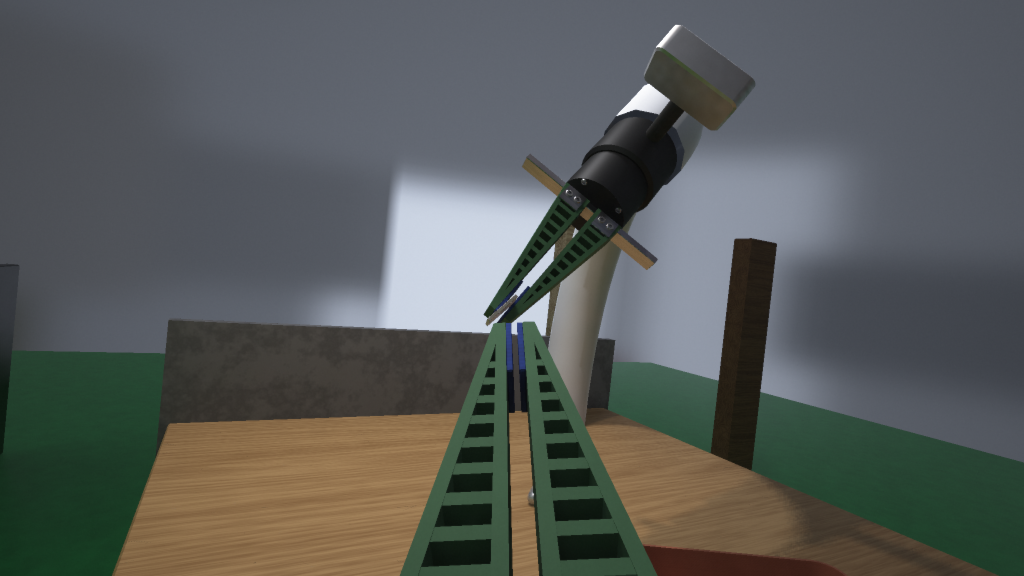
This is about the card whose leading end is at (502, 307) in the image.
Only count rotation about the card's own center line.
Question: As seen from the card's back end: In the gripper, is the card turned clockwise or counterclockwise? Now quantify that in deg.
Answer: 8° counterclockwise
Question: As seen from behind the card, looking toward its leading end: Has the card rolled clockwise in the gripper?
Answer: no
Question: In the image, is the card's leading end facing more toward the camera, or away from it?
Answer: toward
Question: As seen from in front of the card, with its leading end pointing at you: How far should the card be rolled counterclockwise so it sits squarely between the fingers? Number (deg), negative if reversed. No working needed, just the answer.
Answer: 8
